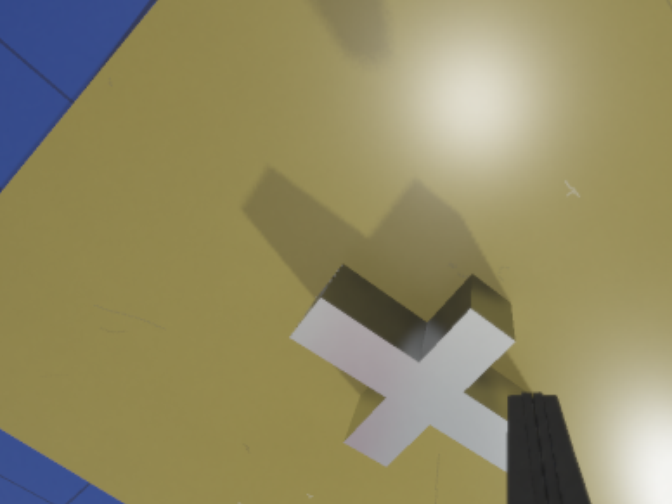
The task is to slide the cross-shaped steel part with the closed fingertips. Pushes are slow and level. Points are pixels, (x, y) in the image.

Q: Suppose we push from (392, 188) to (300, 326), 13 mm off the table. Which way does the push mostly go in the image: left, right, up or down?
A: down

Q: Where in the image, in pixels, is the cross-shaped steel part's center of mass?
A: (428, 371)

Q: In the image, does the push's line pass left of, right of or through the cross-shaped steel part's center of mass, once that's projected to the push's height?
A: Left of it

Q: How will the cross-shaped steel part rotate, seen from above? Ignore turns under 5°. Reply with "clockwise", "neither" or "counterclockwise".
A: counterclockwise
